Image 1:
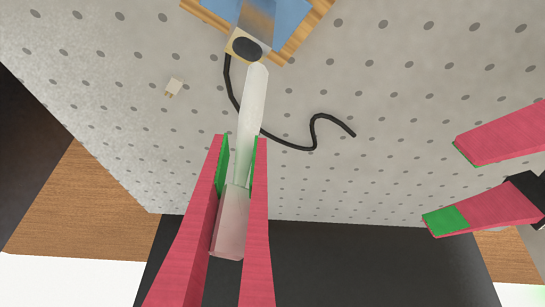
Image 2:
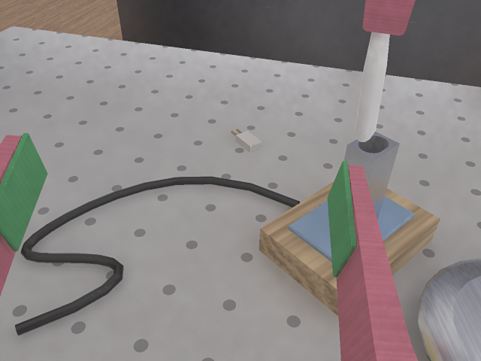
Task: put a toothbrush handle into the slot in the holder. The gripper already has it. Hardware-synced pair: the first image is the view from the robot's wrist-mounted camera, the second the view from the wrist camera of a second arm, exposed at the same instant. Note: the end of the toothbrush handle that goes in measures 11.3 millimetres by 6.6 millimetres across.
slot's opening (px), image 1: (247, 49)
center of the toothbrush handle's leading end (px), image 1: (259, 66)
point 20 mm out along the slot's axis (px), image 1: (242, 73)
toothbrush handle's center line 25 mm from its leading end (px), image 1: (253, 100)
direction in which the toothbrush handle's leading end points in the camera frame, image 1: [0.09, -0.84, 0.54]
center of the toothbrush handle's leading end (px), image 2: (363, 138)
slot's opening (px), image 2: (373, 144)
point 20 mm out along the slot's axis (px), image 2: (382, 108)
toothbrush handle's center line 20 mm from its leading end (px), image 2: (370, 100)
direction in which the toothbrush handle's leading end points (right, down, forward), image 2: [0.03, 0.80, 0.59]
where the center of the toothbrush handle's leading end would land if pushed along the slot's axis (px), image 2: (361, 149)
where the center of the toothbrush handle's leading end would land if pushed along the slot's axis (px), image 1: (260, 58)
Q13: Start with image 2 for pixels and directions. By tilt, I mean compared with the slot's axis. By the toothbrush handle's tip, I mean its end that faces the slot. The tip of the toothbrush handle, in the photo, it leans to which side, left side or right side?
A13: right
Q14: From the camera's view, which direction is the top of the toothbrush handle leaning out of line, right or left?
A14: Left
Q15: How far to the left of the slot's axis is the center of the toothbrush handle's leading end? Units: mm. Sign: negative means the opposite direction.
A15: 4.9
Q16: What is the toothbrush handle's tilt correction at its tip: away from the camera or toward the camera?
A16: The tip needs 2° away from the camera.
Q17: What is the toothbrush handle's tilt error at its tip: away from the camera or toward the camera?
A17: The tip is off by 2° toward the camera.
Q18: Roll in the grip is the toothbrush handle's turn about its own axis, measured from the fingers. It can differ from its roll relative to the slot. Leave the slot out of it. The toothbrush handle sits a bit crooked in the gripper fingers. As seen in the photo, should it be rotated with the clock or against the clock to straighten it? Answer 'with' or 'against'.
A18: against
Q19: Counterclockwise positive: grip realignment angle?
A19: +30°
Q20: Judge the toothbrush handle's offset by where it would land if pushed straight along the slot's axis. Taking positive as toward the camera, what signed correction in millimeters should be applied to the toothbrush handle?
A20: -7.0 mm
